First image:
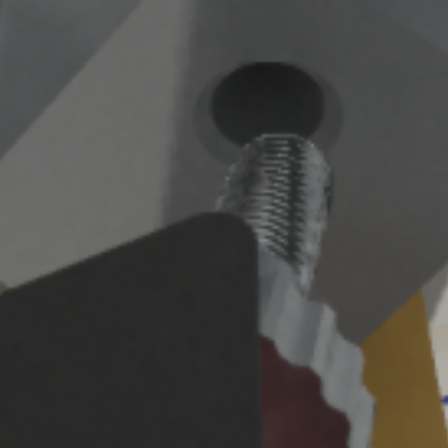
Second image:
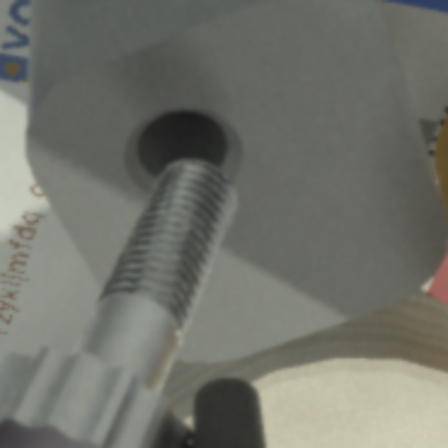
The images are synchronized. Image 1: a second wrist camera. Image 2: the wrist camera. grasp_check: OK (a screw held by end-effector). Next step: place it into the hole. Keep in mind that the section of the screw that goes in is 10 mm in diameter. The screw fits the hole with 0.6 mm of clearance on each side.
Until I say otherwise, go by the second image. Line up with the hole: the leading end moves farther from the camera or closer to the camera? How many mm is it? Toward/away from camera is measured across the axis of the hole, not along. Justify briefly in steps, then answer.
The second image: leading end at [198, 192], hole at [183, 156]
The first image: leading end at [283, 179], hole at [268, 118]
Let g be the gap along the axis, d the offset away from the second image's camera, and s the offset to the right in the second image
s ≈ 1.3 mm
In the second image it looks 4.3 mm out along the axis: 0.6 g + 0.8 d = 4.3
In the first image it looks 1.2 mm across the axis (right is positive): -0.84 d + 0.54 s = 1.2
Solving: g = 8.0 mm, d = -0.6 mm
Answer: farther, 0.6 mm
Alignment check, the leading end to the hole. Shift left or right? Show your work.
Leading end at [198, 192], hole at [183, 156]
Gap along the axis ≈ 7.9 mm
Pushed straight in, it lands at [194, 151]
Its miss has a component of 11.2 px right
Scale that way ≈ 8.34 px/mm
Offset = 11.2 / 8.34 = 1.3 mm
Answer: left
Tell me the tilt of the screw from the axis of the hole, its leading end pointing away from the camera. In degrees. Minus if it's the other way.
3
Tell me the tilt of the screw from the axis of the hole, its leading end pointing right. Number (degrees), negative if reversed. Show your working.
Leading end at [198, 192]
30 mm back along its center line: [119, 364]
If it were straight, that would be at [218, 377]
The difference has a component of 97.5 px left
At about 9.89 px/mm, that's 97.5 / 9.89 = 9.9 mm
Its rear end leans asin(9.9 / 30) = 19° that way, so its leading end points right
Answer: 19
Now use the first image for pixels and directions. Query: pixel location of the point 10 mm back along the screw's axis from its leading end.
[269, 224]
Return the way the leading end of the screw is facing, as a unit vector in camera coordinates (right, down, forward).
[0.15, -0.24, 0.96]
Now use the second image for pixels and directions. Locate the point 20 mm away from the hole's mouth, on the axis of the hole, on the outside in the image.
[194, 265]
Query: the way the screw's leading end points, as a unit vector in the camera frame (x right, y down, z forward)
[0.33, -0.49, 0.81]
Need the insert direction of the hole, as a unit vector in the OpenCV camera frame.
[0.00, -0.52, 0.85]
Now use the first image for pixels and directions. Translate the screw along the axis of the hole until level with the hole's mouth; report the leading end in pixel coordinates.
[281, 124]
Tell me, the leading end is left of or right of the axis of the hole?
right
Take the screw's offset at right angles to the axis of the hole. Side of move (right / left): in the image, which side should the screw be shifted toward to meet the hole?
Left
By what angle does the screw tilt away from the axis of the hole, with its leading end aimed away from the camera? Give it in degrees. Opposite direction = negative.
18
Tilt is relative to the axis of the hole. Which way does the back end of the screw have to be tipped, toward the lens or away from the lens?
Away from the lens
